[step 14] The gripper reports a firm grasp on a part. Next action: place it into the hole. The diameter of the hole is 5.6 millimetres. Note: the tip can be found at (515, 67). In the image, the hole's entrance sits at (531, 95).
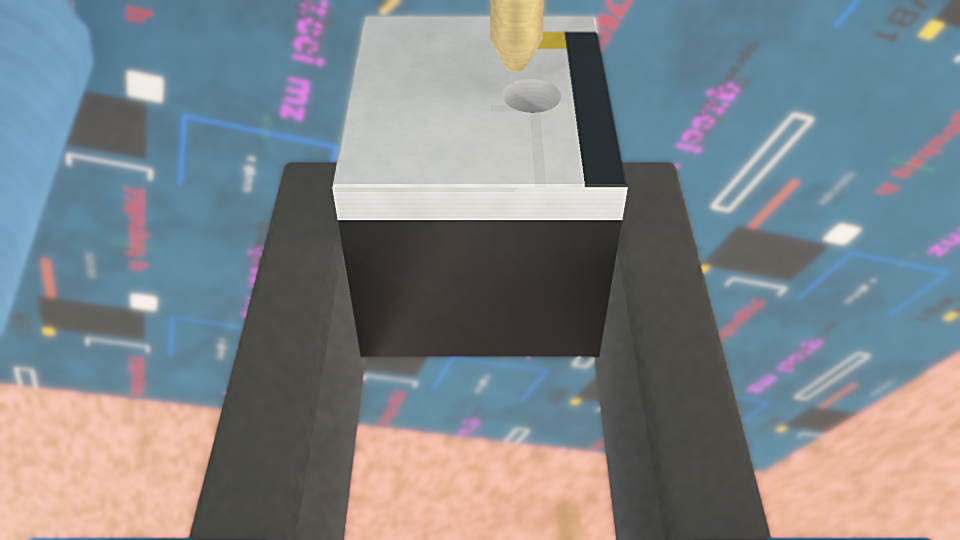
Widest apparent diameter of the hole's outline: 59 px
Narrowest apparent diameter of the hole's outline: 34 px
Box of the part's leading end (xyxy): [505, 63, 525, 71]
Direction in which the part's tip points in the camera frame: [0.00, 0.80, 0.60]
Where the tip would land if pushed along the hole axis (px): (514, 96)
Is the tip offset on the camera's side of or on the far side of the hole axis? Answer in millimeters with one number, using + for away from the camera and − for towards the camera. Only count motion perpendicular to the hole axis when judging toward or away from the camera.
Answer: -0.2
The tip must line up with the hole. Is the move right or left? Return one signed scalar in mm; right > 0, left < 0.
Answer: 1.6
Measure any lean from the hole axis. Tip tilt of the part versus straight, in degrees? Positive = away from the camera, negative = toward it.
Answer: -9°
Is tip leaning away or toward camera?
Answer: toward
